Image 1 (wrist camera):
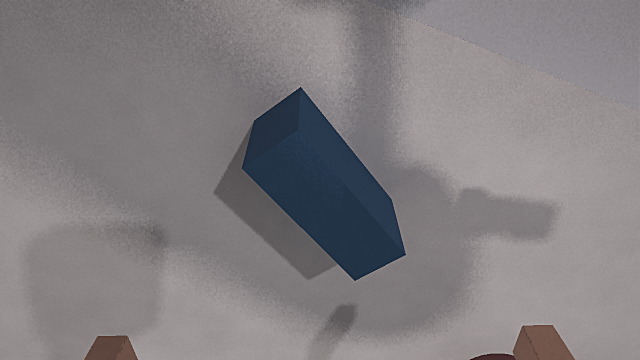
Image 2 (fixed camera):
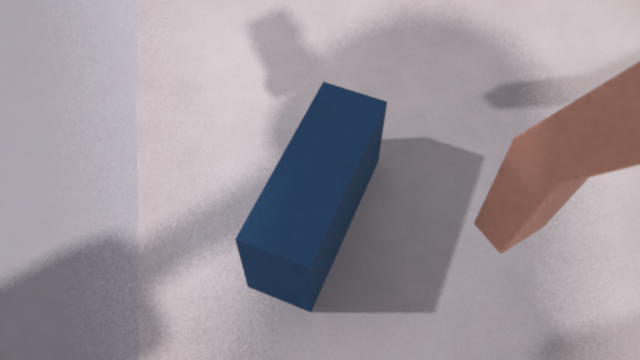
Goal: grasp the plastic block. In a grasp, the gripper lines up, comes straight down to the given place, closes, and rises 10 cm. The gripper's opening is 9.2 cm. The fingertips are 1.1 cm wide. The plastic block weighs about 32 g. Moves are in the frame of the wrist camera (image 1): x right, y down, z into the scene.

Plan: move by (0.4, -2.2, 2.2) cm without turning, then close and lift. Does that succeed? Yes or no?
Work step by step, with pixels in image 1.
Open fingertips: (179, 243) and (494, 235)
Their height above the table: 4.0 cm
Way in: clear.
Between the pads: nothing. They close 0.9 cm short of it.
Answer: No

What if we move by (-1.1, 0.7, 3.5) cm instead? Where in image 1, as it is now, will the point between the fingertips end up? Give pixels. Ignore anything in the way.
(288, 325)

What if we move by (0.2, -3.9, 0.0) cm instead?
(334, 181)

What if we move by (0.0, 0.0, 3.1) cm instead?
(323, 305)

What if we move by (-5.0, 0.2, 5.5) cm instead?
(187, 292)
